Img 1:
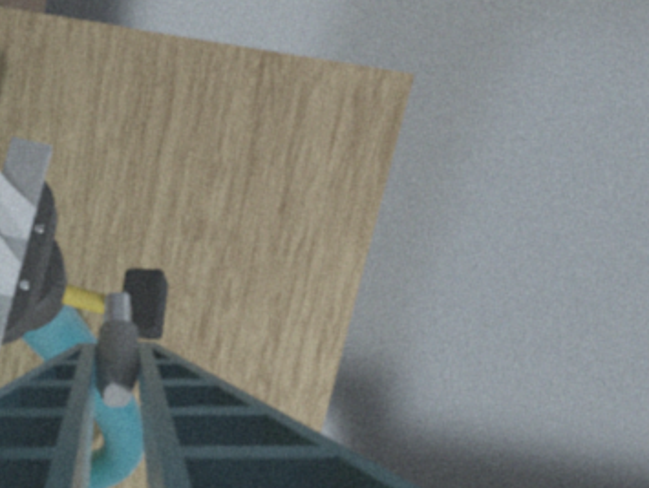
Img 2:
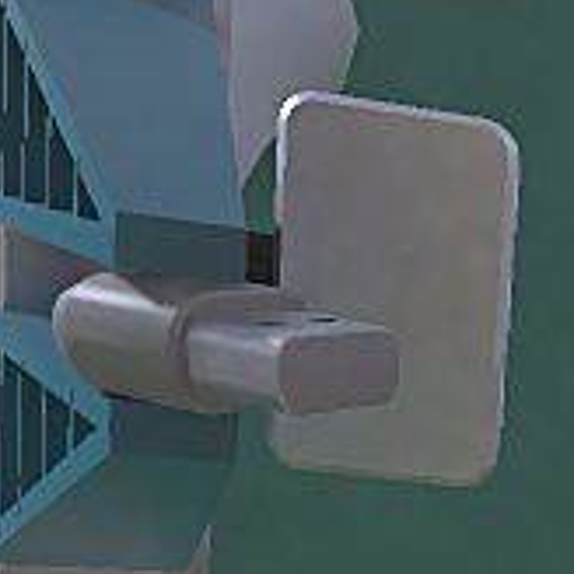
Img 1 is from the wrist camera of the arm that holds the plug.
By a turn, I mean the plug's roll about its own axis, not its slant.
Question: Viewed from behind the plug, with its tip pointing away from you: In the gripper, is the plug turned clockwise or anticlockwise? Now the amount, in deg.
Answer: 6.5° clockwise
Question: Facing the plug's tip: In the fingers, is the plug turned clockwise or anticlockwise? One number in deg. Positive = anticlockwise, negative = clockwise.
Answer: 6.5
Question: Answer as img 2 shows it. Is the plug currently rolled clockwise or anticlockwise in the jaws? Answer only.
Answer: Anticlockwise
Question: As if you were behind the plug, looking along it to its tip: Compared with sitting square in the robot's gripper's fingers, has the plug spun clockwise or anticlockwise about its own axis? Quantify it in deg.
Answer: 6.5° clockwise
